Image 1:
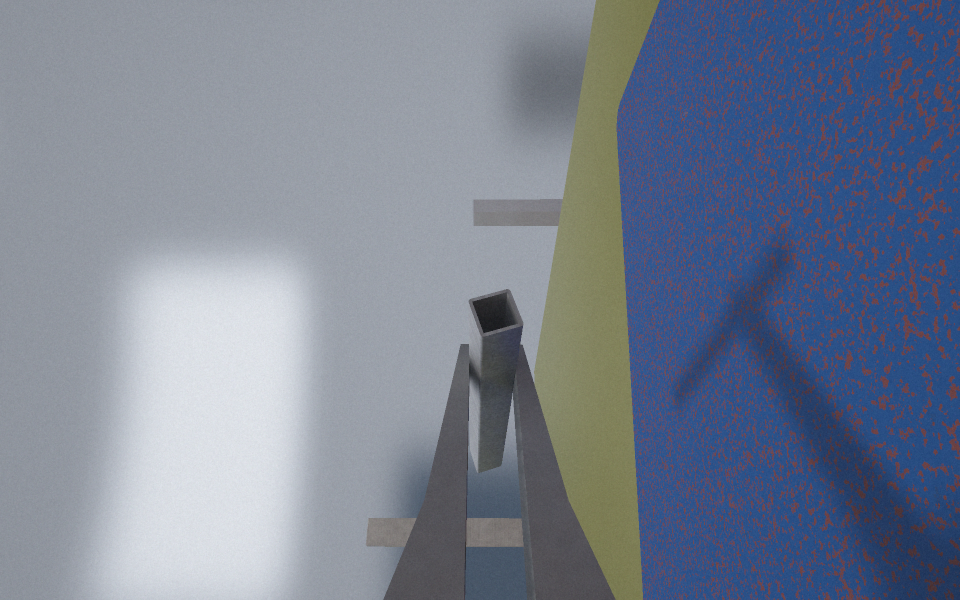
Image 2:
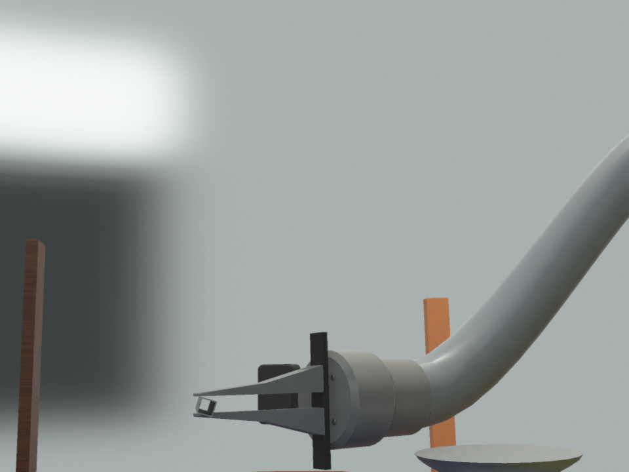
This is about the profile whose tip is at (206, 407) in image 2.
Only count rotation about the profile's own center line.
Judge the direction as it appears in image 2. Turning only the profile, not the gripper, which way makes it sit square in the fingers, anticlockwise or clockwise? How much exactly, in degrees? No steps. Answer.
18° anticlockwise
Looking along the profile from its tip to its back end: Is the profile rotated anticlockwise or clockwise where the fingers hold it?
Clockwise
